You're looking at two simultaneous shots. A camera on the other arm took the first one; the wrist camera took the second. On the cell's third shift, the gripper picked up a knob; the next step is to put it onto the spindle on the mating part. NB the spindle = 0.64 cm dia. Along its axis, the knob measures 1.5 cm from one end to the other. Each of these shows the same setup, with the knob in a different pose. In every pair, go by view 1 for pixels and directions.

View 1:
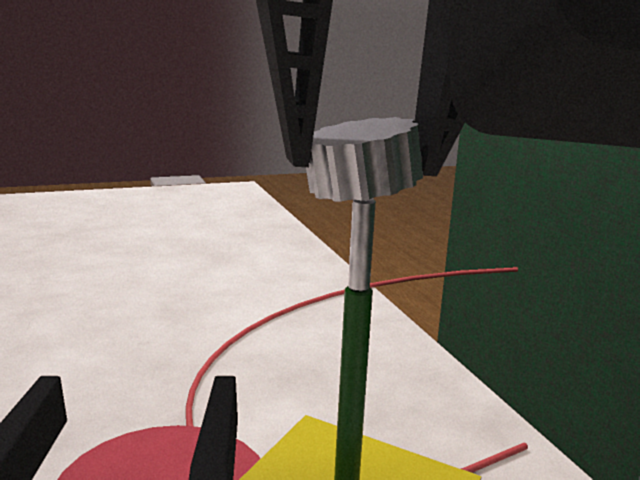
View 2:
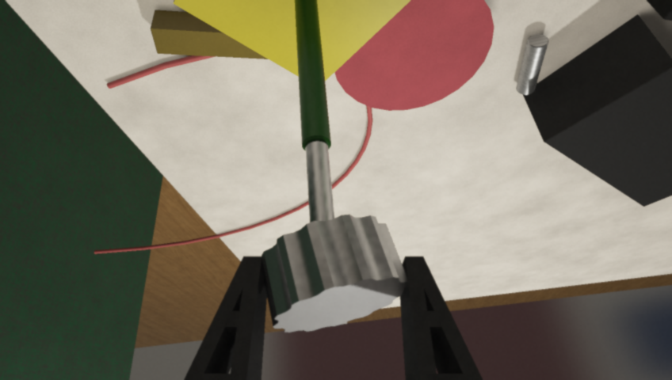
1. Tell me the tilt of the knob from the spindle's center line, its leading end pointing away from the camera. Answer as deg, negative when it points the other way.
+3

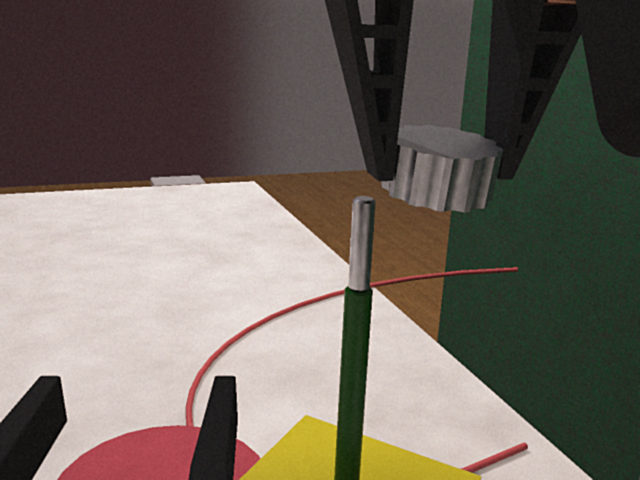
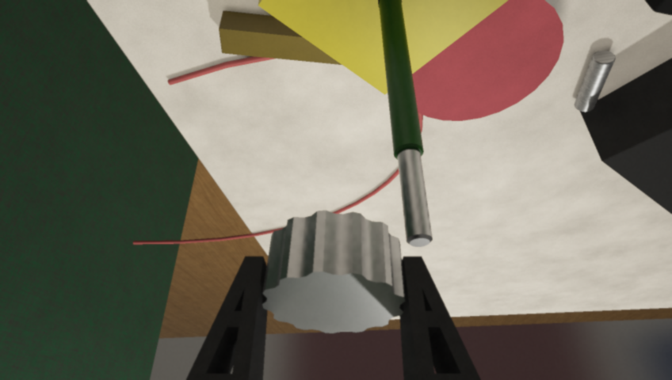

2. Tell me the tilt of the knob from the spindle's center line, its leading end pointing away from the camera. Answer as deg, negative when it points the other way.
+6

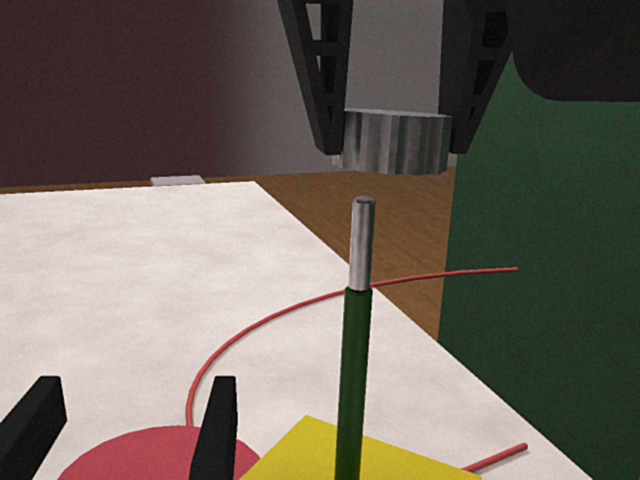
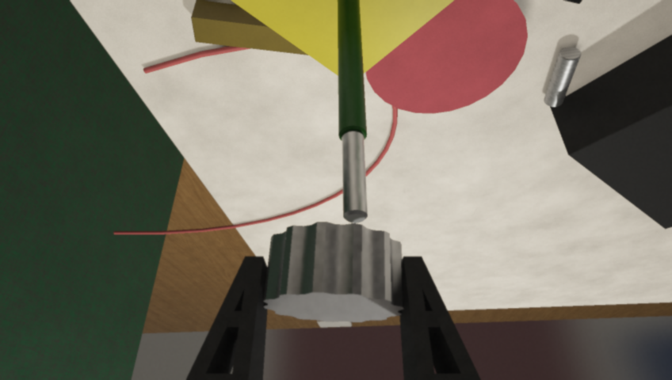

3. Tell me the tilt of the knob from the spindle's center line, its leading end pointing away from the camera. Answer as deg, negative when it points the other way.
-5

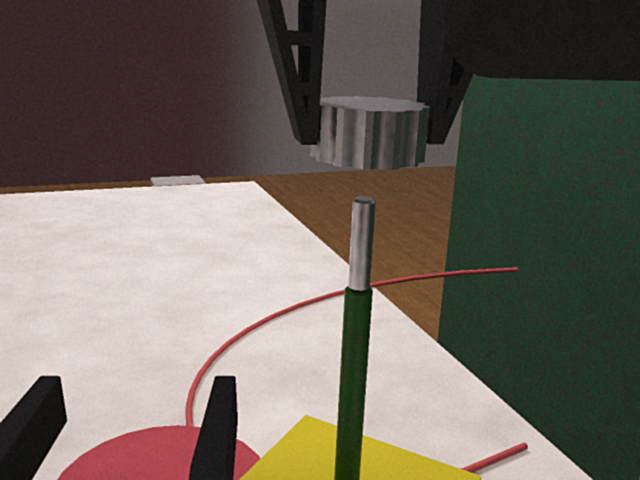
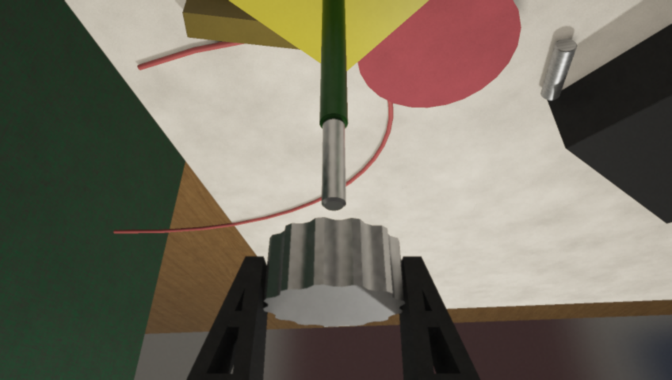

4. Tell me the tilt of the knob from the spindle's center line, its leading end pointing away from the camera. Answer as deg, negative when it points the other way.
0
